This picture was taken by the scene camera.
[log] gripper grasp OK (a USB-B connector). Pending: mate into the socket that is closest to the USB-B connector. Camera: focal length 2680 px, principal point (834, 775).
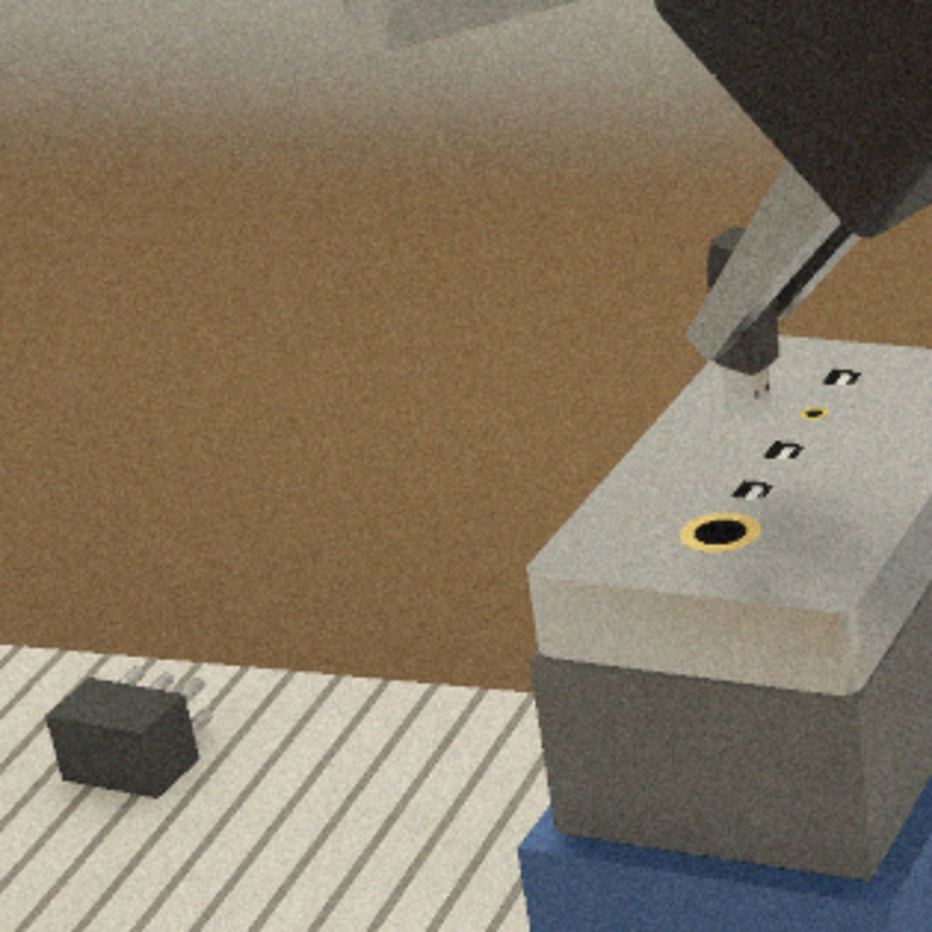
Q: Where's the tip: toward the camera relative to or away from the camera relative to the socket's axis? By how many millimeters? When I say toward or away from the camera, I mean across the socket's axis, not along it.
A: Toward, 1 mm

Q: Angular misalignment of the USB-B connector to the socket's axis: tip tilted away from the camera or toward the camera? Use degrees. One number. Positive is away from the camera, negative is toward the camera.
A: 5

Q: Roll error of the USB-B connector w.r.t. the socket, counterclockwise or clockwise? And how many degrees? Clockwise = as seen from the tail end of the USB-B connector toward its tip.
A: Hard to tell from this view: probably between 48° clockwise and 11° clockwise. I'd look again from closer, or from another side.

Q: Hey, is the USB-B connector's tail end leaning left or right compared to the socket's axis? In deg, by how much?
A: Right, 1°
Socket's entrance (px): (753, 490)
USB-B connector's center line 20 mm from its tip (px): (744, 326)
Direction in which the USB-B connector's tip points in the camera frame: [0.04, 0.78, 0.62]

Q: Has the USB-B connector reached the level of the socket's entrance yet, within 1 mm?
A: No
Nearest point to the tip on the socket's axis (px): (745, 408)
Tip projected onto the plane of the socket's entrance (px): (757, 492)
